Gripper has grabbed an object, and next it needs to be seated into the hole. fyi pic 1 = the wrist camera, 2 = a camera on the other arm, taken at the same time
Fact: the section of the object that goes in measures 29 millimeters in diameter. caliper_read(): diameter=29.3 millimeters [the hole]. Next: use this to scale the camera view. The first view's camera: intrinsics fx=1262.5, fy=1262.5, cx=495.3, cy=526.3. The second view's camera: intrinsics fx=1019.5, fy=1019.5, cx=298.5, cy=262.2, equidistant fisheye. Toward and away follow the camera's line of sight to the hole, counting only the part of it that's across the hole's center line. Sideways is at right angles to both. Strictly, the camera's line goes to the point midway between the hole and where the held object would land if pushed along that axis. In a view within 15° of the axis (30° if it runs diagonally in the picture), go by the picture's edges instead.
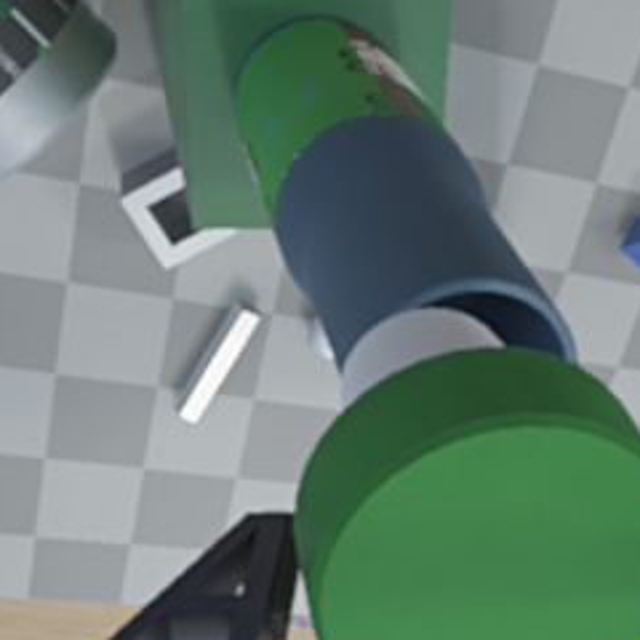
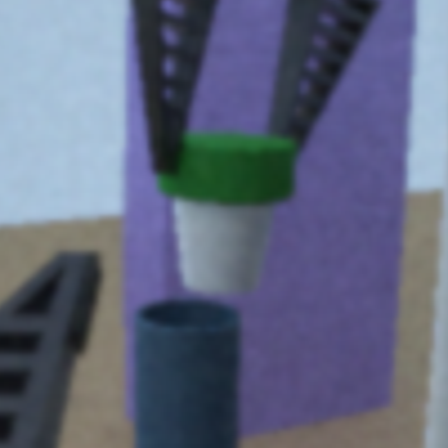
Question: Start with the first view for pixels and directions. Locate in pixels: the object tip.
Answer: (424, 387)

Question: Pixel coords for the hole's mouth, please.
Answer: (468, 386)

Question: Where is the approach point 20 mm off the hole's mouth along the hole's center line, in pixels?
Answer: (507, 462)

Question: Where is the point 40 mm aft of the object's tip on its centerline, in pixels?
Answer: (499, 568)

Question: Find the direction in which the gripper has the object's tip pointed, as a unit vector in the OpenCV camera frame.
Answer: [-0.24, -0.56, 0.79]

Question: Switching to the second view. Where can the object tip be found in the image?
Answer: (221, 284)

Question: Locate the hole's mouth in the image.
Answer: (187, 313)

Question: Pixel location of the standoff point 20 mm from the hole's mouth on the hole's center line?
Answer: (188, 249)

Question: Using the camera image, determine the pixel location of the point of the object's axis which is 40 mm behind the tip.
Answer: (227, 152)

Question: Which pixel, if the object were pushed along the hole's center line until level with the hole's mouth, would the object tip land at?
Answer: (220, 312)

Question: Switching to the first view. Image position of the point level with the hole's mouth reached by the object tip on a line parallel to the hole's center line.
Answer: (410, 356)

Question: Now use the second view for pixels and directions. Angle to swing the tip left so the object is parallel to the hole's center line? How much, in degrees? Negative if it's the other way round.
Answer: -1

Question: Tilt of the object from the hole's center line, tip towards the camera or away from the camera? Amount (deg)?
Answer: towards, 1°

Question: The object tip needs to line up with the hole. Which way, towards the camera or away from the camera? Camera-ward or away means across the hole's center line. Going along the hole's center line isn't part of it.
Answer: towards

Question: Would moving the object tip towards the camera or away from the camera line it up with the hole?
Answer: towards

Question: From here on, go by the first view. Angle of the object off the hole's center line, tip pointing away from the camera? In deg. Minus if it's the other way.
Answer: 1

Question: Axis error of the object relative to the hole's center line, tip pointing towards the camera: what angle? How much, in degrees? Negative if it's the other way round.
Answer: -1
